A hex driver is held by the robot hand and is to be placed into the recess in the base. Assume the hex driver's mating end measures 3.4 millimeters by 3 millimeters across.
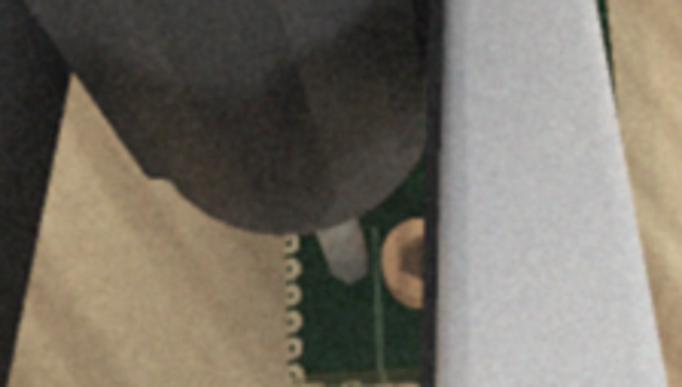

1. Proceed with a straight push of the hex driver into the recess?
Not yet. Turn the hex driver 3 degrees counterclockwise, as seen from its upper end. Move the hex driver 6.0 mm right and 1.1 mm up in the image. Then push it straight in.

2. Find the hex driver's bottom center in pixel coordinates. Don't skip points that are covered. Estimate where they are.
[350, 264]

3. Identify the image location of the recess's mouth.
[420, 257]

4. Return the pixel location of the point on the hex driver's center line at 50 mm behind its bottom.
[304, 131]

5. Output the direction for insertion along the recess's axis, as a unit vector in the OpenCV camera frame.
[0.01, 0.38, 0.92]

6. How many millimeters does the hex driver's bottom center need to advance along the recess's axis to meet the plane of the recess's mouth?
Unclear from nearly end-on: about 0 to 15 mm. A side view would settle it.

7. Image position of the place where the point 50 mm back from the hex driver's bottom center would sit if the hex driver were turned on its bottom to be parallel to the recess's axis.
[304, 110]

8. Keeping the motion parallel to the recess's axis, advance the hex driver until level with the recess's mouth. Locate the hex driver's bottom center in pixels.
[352, 270]

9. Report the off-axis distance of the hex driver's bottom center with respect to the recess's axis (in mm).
6.1 mm
